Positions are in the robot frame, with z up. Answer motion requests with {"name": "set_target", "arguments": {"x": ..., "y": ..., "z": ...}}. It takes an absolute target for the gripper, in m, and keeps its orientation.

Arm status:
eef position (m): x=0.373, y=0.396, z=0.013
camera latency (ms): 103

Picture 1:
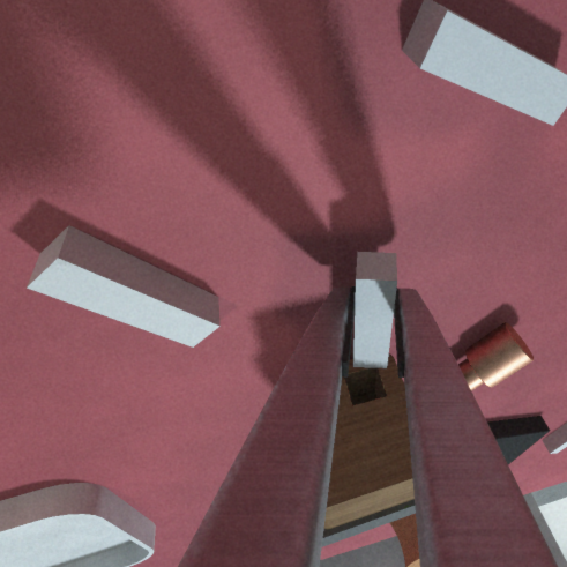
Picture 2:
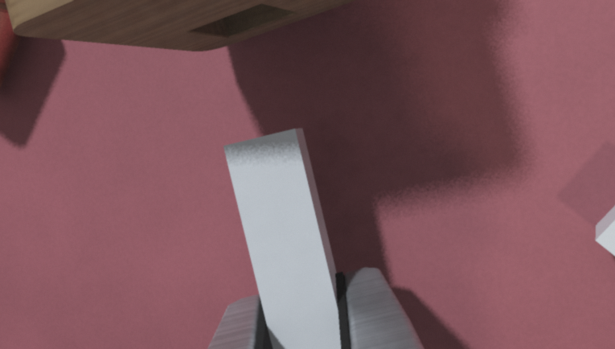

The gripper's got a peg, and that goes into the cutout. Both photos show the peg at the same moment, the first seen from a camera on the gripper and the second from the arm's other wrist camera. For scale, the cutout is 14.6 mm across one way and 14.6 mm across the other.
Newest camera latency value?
103 ms

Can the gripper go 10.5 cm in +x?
{"name": "set_target", "arguments": {"x": 0.478, "y": 0.396, "z": 0.013}}
